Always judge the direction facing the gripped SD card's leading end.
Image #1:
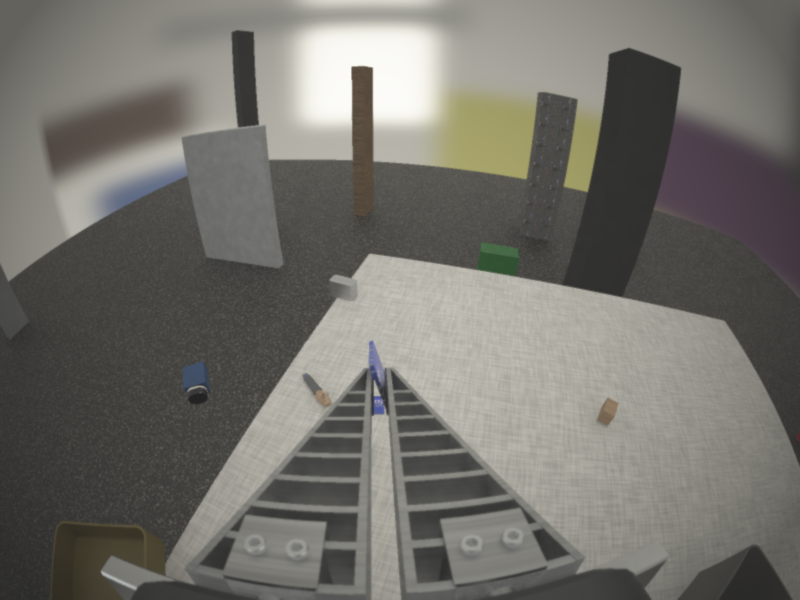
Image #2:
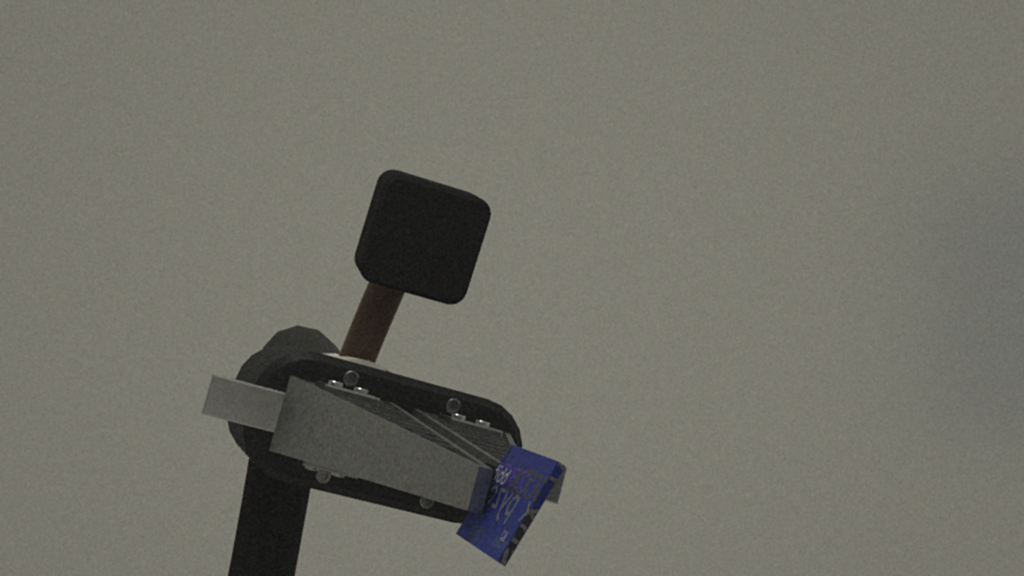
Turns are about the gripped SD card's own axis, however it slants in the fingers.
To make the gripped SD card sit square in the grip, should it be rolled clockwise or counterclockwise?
counterclockwise
